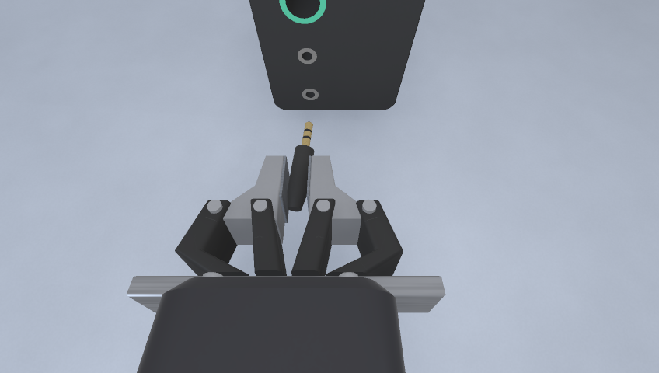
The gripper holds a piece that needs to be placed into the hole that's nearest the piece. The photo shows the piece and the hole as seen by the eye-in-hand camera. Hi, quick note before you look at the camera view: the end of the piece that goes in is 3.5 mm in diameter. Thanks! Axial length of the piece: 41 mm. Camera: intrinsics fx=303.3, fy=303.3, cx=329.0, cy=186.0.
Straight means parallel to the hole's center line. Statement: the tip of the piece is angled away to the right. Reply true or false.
true
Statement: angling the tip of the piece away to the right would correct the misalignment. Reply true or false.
false
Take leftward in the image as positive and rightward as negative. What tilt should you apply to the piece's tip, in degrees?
7°
